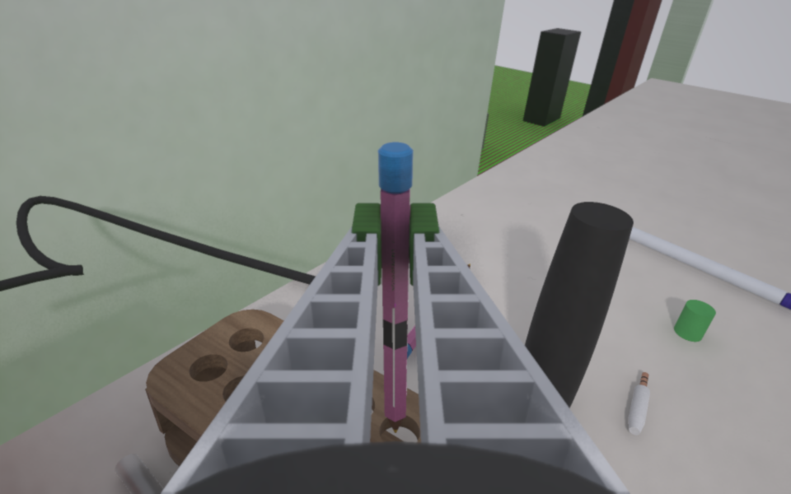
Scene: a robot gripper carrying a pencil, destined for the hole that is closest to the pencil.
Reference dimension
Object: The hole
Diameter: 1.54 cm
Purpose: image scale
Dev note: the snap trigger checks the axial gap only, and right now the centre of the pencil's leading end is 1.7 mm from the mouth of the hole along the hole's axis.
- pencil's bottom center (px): (395, 432)
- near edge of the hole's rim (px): (398, 449)
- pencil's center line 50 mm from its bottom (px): (395, 332)
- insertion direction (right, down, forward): [-0.05, 0.84, 0.54]
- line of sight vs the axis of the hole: 36.0°
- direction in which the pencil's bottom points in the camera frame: [0.00, 0.84, 0.54]
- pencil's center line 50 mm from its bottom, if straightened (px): (403, 333)
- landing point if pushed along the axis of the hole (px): (395, 435)
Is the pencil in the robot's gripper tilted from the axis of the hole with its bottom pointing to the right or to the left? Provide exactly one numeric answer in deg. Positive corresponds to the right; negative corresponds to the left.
3.0
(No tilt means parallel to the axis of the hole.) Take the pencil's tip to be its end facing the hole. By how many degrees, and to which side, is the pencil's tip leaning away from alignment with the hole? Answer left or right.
3.0 degrees, right
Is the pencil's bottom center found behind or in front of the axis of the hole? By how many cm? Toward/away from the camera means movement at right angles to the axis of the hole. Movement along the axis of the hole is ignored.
in front, 0.2 cm
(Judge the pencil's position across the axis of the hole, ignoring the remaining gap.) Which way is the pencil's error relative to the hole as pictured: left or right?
Left
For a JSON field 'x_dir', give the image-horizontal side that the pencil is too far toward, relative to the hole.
left
